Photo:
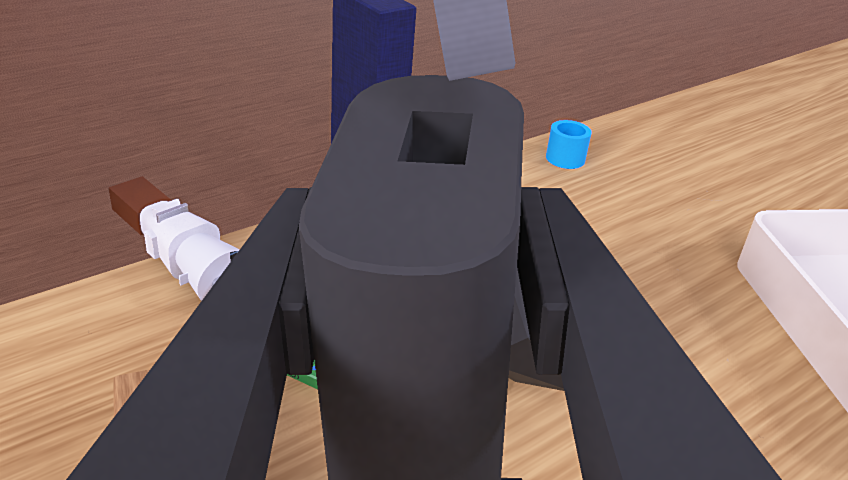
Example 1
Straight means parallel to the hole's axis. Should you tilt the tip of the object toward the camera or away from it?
away

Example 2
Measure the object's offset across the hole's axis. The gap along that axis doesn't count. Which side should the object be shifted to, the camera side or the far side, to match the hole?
The camera side, 1.5 mm.

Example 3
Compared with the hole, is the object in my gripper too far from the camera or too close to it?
It's too far from the camera.

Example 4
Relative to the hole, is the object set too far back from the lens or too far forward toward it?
Too far back from the lens, 1.5 mm.

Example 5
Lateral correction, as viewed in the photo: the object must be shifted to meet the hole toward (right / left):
Left

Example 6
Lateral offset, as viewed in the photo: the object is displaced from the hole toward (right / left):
Right

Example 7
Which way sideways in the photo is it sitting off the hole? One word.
right

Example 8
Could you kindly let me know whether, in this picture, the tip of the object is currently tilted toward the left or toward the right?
The tip is tilted toward the right.
